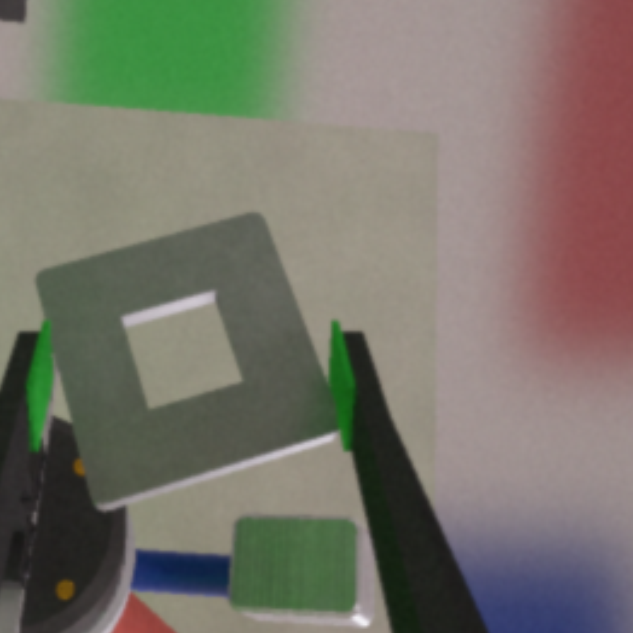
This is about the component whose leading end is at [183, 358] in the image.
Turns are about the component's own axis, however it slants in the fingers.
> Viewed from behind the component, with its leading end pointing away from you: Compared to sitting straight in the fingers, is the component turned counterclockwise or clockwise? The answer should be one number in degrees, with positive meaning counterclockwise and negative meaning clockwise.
17
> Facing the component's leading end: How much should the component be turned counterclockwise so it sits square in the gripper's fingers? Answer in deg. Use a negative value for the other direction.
17
